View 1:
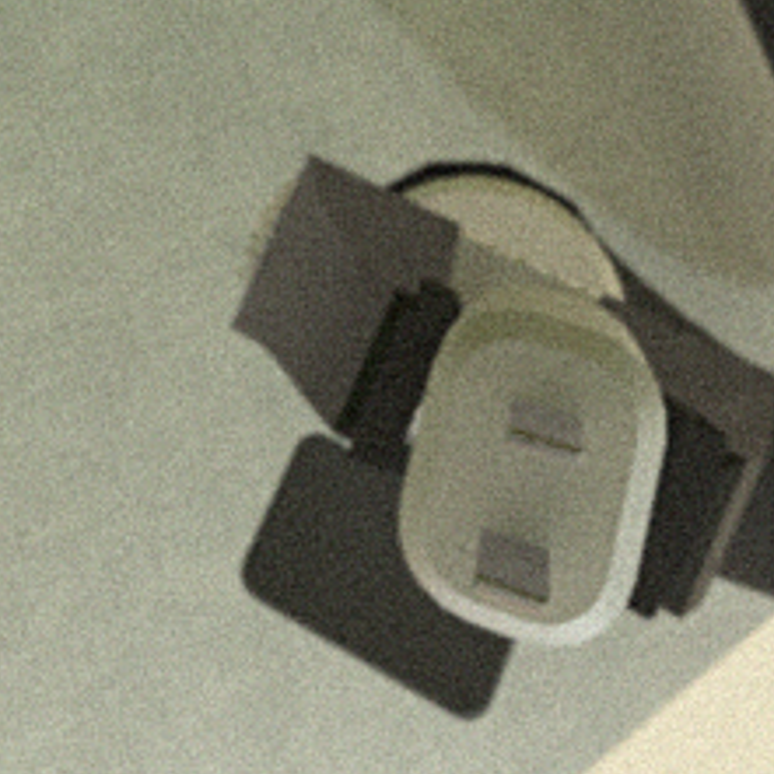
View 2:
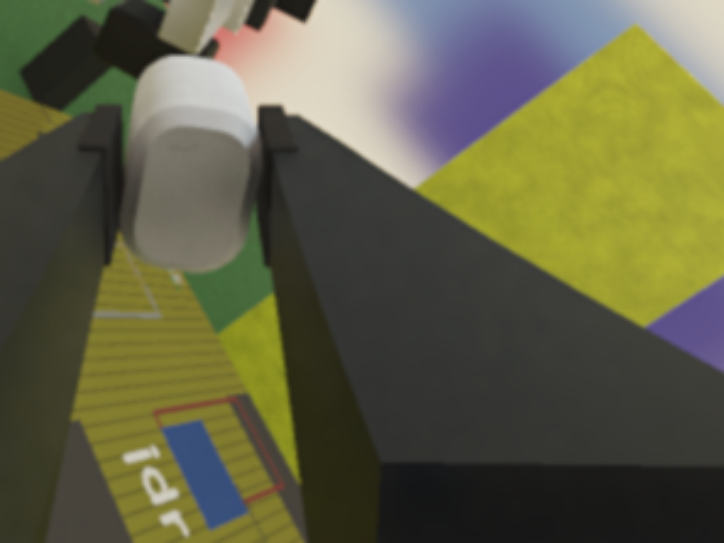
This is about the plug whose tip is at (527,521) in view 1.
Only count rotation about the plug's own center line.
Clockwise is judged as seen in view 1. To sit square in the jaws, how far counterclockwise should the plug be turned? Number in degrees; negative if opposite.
-10.5
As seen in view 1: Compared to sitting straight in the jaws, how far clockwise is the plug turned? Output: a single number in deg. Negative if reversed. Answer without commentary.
-10.5
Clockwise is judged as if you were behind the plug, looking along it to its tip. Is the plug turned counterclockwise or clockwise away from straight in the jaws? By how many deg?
Clockwise, 10.5°
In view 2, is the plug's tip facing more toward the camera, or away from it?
Away
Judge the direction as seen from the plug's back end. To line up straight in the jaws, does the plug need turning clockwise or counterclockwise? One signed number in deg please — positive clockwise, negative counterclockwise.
-10.5
